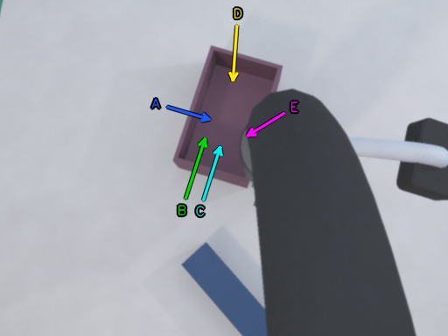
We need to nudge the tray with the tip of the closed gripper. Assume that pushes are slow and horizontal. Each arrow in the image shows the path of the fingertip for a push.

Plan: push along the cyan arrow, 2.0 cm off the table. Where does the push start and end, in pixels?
From (203, 199) to (220, 147)

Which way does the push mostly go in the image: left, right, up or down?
up

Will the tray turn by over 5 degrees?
No.
